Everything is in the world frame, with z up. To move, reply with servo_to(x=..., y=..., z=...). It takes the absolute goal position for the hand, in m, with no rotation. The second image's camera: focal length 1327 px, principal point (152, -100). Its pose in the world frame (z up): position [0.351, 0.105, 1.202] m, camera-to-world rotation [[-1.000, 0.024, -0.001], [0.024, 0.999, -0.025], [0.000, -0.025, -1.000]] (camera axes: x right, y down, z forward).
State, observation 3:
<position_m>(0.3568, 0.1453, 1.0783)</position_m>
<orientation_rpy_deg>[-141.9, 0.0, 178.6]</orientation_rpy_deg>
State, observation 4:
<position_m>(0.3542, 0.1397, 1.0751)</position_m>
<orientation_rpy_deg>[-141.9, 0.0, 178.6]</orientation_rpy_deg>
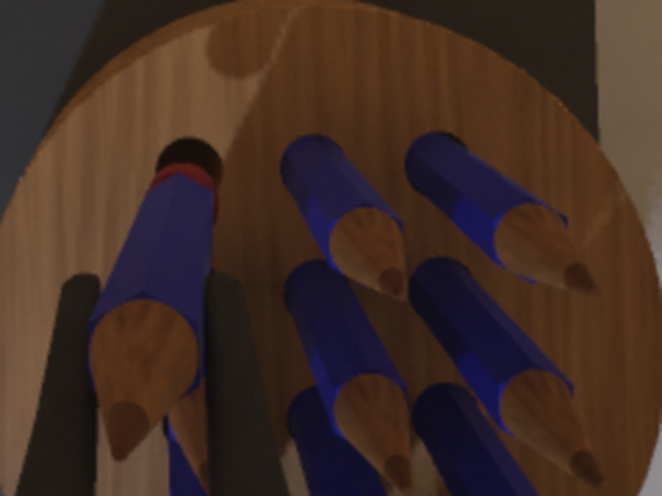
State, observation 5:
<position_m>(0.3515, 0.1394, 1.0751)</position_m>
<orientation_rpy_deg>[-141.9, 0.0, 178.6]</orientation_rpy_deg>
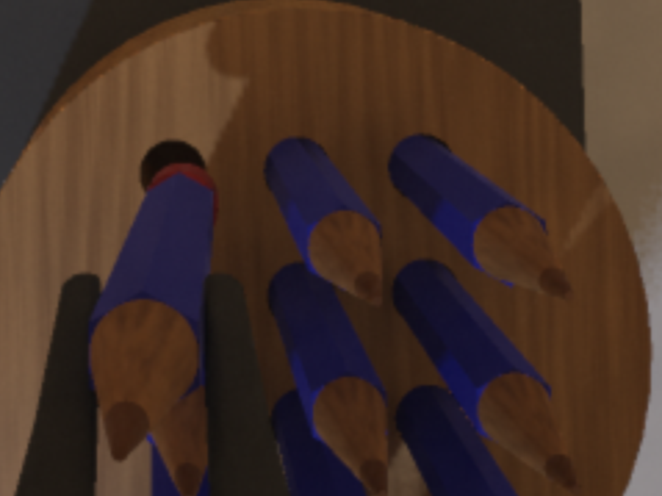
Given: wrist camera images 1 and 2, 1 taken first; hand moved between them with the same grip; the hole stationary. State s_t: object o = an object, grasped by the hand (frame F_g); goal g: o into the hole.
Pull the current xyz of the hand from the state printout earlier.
(0.3515, 0.1394, 1.0751)

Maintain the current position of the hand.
servo_to(x=0.3515, y=0.1394, z=1.0751)
